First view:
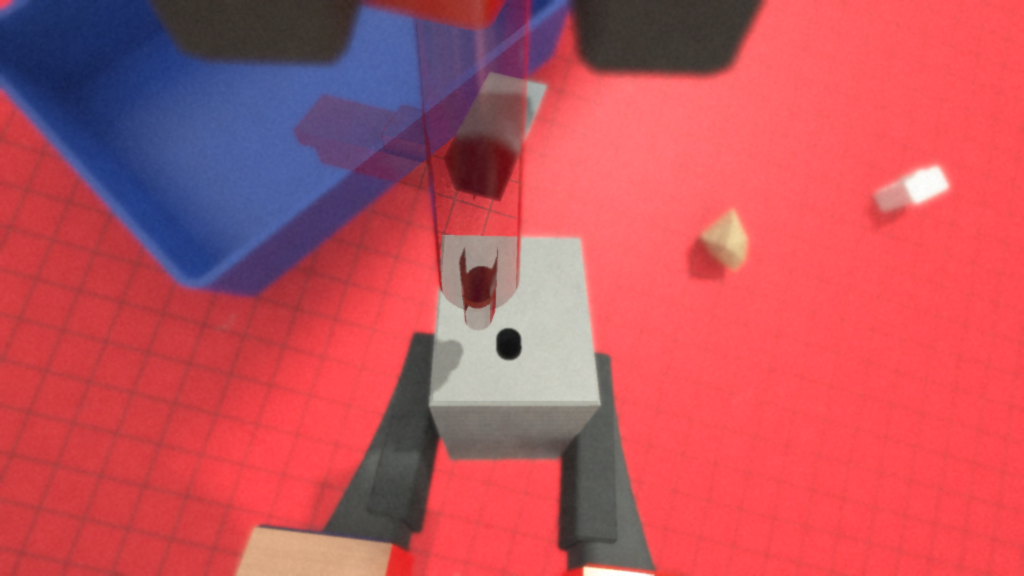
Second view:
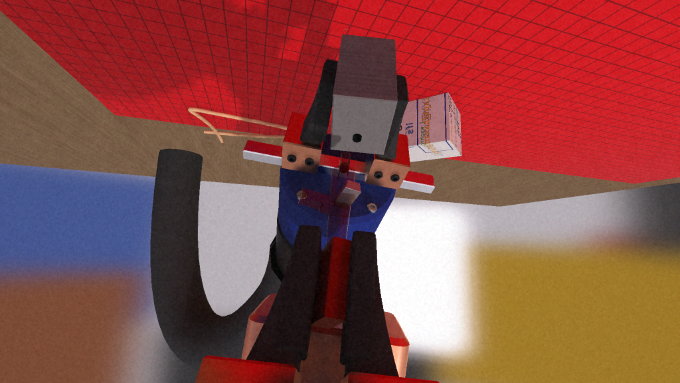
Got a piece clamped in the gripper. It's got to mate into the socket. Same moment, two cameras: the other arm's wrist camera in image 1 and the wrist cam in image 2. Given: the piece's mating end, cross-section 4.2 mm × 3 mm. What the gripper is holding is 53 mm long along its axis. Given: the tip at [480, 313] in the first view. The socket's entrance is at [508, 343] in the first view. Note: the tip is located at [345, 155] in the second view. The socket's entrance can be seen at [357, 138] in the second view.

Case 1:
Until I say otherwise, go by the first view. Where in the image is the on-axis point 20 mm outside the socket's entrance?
[520, 250]

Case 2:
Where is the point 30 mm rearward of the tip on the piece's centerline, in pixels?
[472, 35]

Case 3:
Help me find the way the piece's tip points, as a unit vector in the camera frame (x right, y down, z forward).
[-0.05, 0.52, 0.86]

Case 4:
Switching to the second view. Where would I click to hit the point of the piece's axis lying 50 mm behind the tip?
[328, 308]

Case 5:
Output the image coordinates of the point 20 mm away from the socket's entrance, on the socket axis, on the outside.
[353, 183]

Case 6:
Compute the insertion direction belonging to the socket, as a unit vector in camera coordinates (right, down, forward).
[0.08, -0.82, 0.57]

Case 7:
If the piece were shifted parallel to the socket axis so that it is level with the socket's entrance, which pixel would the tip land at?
[347, 137]

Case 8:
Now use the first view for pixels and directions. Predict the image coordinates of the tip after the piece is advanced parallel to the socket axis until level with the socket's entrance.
[480, 344]

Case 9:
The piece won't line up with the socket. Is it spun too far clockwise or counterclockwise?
It's spun 18° too far clockwise.

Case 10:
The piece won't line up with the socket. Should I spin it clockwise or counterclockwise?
Spin it 18° counterclockwise.

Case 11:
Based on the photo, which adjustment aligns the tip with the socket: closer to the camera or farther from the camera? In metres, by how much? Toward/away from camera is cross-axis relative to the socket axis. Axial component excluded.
0.000 m

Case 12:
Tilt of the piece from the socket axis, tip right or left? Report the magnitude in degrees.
0 degrees

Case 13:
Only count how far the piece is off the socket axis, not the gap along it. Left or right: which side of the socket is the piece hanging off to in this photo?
left

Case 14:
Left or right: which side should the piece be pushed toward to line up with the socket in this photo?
right

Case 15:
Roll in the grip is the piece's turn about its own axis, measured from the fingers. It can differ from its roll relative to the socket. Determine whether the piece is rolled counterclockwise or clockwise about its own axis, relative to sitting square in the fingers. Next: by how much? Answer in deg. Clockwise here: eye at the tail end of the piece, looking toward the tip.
clockwise, 18 degrees

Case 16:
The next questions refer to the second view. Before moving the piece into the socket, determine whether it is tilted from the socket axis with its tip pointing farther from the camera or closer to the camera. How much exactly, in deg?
0 degrees
